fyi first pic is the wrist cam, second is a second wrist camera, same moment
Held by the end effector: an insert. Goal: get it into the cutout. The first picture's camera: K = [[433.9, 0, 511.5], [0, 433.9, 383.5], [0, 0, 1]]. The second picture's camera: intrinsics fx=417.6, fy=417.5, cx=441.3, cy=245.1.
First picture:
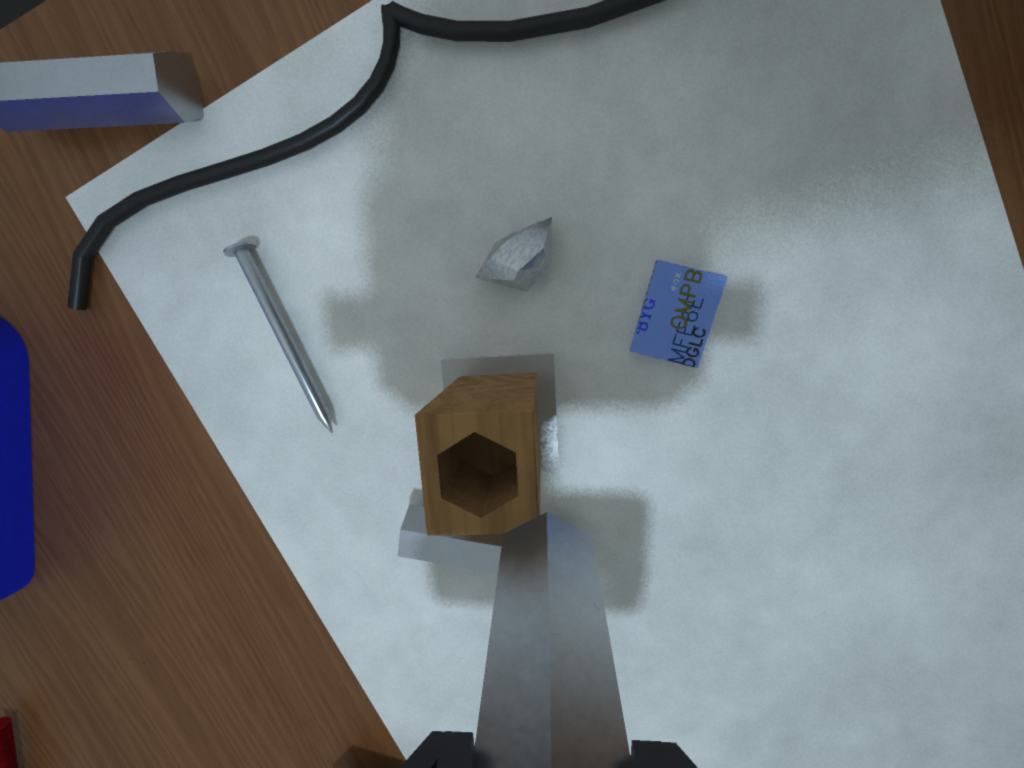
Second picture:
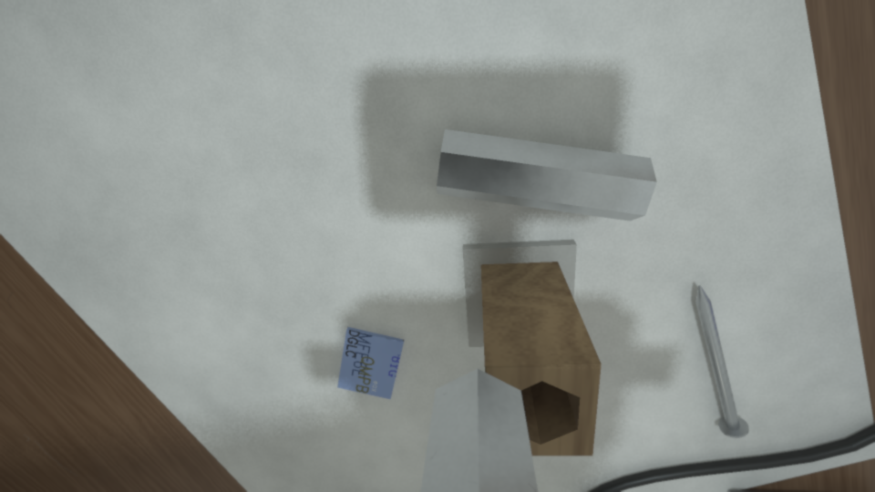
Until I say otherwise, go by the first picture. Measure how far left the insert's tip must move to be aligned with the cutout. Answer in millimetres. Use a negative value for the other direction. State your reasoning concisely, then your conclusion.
Leading end at [547, 555], cutout at [477, 475]
Gap along the axis ≈ 12.0 mm
Pushed straight in, it lands at [546, 526]
Its miss has a component of 76.1 px right
Scale that way ≈ 4.26 px/mm
Offset = 76.1 / 4.26 = 17.9 mm
=> 17.9

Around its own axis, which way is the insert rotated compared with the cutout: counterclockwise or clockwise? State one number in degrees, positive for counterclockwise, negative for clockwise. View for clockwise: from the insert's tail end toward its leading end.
-2

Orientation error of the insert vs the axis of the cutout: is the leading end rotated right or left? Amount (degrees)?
Left, 1°

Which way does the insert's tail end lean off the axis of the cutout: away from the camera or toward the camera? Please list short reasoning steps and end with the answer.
If it were straight, the insert would be seen about 32° from end-on
It's seen about 39° from end-on
Its tail end leans 39 - 32 = 7° away from the camera, so its leading end points toward the camera
=> Away

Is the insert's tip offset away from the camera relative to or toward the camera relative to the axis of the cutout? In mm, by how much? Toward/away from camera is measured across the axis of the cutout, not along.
Away, 9.8 mm

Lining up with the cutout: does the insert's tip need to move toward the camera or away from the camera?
Toward

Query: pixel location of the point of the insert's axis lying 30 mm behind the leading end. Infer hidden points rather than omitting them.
[550, 697]

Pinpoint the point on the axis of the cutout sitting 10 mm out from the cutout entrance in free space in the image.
[470, 493]

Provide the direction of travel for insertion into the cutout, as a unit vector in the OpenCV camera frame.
[0.07, -0.18, 0.98]

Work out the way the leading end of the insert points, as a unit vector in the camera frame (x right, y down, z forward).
[0.07, -0.30, 0.95]

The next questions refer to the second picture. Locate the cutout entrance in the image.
[541, 414]

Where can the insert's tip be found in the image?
[478, 410]

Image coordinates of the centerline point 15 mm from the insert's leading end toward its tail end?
[478, 465]

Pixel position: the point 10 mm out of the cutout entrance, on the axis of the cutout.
[547, 447]

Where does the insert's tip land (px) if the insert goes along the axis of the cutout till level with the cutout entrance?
[477, 373]
